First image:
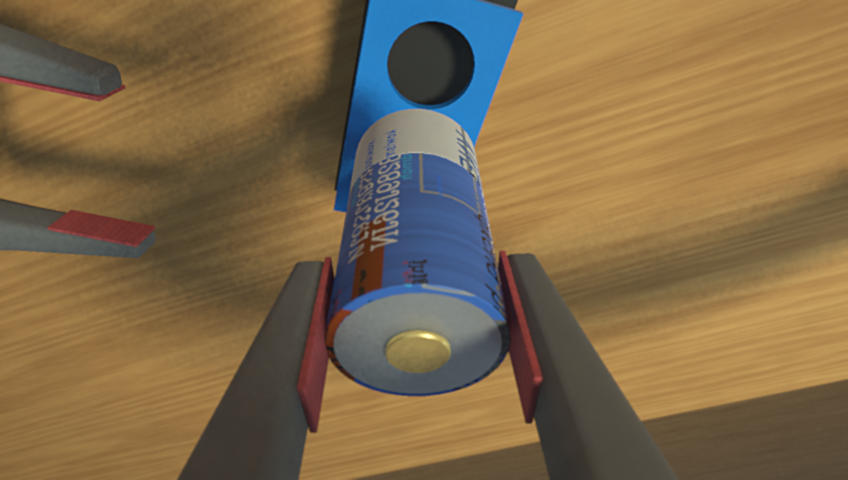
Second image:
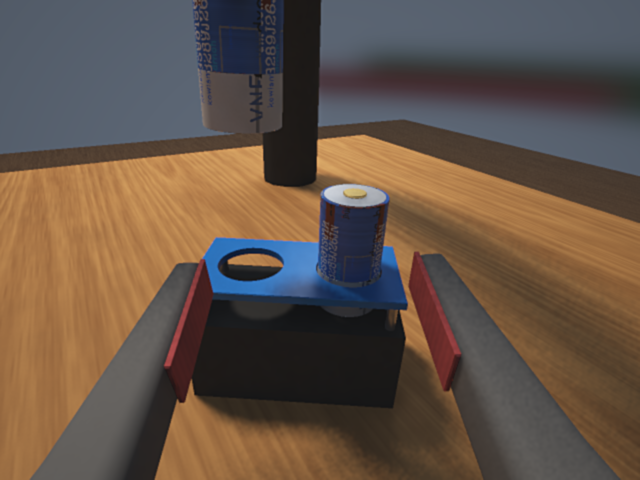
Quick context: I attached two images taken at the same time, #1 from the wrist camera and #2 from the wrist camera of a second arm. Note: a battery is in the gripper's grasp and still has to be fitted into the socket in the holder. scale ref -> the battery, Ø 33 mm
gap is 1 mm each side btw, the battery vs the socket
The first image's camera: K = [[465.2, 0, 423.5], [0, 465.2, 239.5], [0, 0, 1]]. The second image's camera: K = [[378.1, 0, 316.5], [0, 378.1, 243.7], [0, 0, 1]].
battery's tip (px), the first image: (415, 164)
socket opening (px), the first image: (430, 67)
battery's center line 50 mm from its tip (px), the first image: (417, 302)
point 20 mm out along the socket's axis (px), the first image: (433, 88)
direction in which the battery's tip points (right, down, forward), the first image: [-0.02, -0.66, 0.75]
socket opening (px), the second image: (251, 263)
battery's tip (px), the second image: (243, 125)
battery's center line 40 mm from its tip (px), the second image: (239, 16)
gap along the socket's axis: 73.1 mm
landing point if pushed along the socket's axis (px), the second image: (251, 271)
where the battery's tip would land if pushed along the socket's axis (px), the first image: (411, 67)
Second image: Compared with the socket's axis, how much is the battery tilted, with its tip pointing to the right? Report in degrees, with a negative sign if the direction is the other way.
-1
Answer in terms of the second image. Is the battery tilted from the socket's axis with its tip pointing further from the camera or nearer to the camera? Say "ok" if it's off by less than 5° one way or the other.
ok
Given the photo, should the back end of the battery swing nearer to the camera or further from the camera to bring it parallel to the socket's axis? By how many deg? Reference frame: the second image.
further, 1°
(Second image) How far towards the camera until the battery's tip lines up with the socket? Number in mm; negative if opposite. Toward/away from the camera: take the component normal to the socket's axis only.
-7.9
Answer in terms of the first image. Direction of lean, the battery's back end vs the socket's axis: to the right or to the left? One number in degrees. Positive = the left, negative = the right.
1
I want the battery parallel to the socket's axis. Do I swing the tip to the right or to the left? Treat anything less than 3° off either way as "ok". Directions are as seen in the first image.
ok
